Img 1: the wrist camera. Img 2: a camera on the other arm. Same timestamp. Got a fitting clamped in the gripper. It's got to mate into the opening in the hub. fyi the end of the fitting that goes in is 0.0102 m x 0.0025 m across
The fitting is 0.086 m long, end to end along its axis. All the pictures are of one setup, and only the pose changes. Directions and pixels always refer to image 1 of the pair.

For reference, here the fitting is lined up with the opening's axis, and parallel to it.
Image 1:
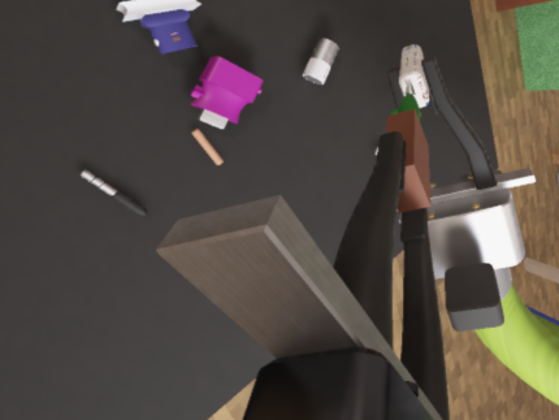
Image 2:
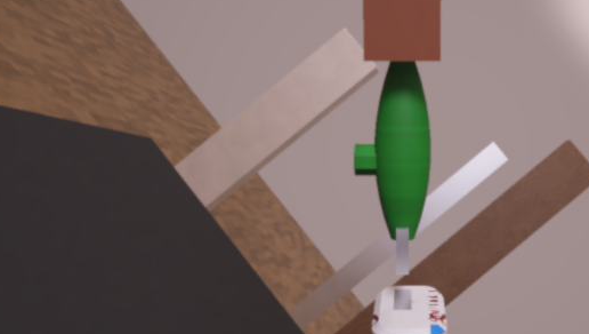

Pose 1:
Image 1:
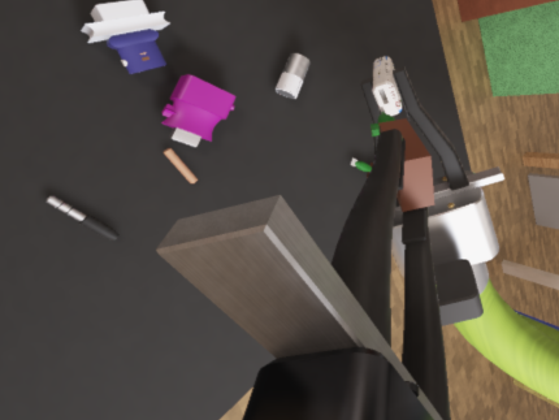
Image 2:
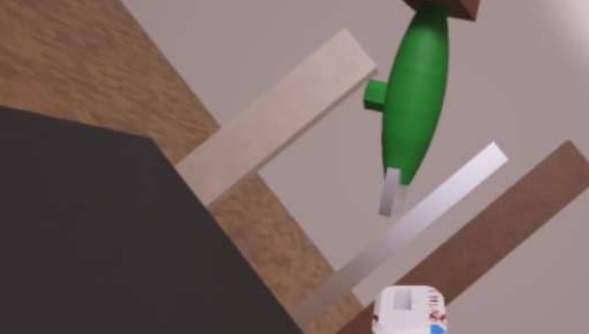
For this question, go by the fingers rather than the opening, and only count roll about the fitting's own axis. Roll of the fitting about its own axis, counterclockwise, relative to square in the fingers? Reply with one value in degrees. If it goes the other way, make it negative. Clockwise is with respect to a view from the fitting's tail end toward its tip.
-14.7

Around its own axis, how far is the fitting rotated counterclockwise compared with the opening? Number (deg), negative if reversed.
-14.2

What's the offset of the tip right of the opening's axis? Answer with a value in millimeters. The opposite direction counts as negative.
-1.6

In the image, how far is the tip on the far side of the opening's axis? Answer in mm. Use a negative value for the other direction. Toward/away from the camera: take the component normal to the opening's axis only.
2.7
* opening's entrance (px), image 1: (383, 96)
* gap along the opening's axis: 19.1 mm

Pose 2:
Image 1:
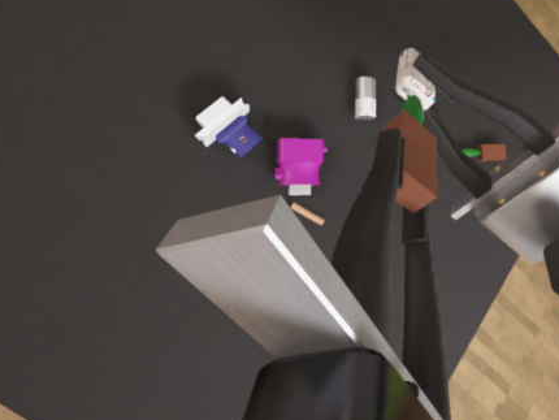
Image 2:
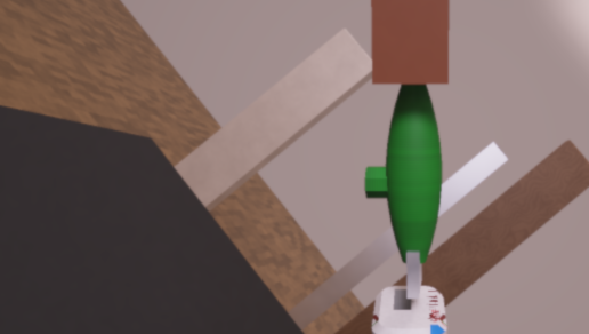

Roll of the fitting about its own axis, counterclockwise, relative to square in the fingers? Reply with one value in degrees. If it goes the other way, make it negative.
27.5

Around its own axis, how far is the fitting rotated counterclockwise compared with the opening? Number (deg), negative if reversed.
-3.5

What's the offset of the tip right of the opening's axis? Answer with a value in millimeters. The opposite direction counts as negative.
2.8

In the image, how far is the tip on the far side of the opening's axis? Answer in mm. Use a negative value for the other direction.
-0.9
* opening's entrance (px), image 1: (409, 93)
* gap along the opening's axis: 2.5 mm

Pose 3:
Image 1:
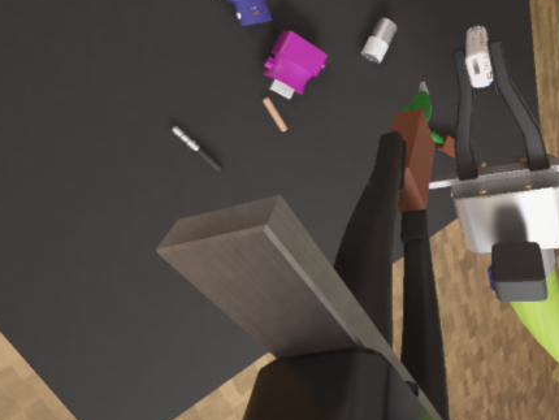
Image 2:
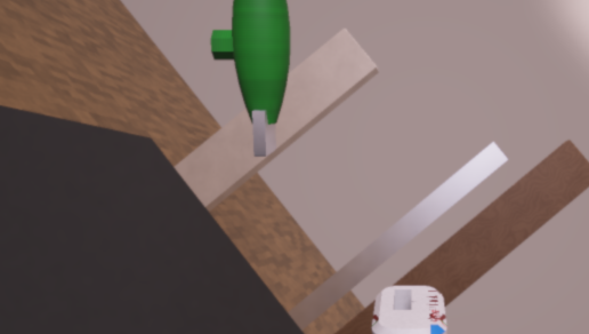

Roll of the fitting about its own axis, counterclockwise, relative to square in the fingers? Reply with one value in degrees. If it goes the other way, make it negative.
0.0

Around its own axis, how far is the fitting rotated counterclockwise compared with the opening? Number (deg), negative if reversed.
0.0

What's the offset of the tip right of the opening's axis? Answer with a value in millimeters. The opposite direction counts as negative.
-29.9

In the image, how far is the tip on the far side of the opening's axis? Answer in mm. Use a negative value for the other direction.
3.5
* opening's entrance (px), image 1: (475, 66)
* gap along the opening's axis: 29.9 mm

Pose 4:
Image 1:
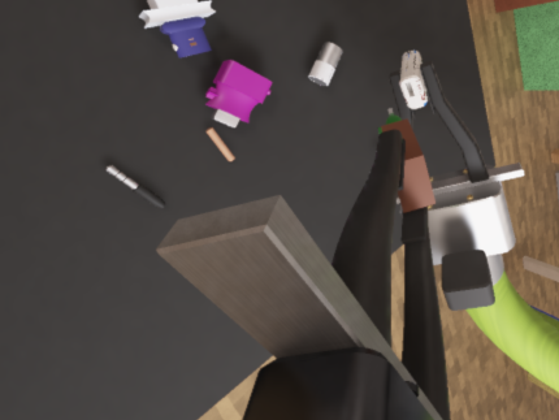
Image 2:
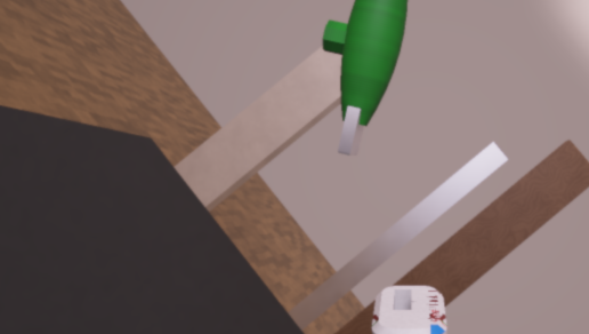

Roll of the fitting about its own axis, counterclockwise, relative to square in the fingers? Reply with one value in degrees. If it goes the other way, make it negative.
-5.8

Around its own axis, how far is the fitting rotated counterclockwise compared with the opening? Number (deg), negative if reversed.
-4.9

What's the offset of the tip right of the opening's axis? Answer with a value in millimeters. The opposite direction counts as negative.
-10.6

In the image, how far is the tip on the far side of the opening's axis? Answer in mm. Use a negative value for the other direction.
3.8
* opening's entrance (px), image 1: (410, 89)
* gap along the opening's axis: 30.7 mm
